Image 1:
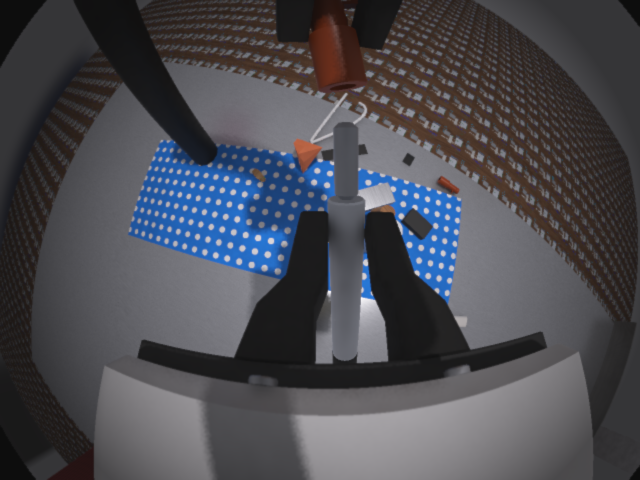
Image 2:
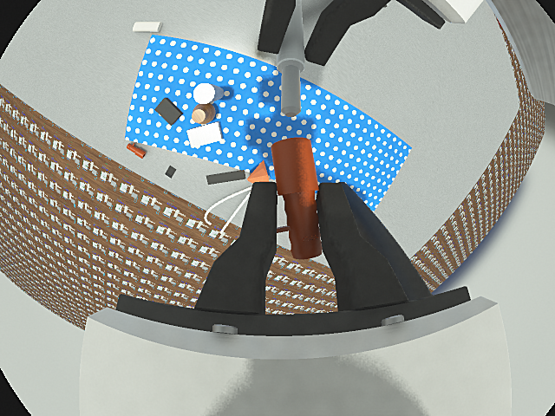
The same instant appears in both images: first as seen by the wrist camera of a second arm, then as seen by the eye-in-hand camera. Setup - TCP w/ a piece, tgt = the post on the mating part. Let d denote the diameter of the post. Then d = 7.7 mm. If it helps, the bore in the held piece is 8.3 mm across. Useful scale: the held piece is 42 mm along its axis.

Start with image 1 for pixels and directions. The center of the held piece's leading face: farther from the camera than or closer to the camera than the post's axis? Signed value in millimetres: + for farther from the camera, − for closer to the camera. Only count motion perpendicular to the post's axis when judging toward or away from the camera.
1.5

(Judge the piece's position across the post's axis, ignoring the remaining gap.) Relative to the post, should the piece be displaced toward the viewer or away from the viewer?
Toward the viewer

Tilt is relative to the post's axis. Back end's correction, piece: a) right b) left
a

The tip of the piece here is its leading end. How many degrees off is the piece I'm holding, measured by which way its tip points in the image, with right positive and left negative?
9.3°

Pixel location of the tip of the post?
[345, 122]

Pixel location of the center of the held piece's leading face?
[343, 87]

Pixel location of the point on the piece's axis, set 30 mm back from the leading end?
[325, 8]

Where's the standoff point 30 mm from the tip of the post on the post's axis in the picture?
[343, 34]

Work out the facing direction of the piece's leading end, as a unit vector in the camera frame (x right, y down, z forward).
[0.18, 0.88, 0.44]

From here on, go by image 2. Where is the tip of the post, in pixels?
[290, 114]

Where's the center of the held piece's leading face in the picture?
[290, 143]

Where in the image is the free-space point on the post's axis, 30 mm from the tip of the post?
[290, 191]

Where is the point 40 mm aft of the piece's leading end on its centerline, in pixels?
[306, 249]

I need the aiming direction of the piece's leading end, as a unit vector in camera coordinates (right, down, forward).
[-0.15, -0.99, -0.06]

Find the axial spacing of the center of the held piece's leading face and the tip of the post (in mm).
11.6 mm

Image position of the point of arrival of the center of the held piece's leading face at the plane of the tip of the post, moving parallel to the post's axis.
[290, 116]

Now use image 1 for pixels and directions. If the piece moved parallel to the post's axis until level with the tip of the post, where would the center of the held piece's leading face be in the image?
[343, 122]

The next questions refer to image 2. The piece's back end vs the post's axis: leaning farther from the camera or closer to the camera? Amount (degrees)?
farther, 3.2°

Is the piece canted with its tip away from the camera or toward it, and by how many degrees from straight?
Tip toward the camera, 3.2°
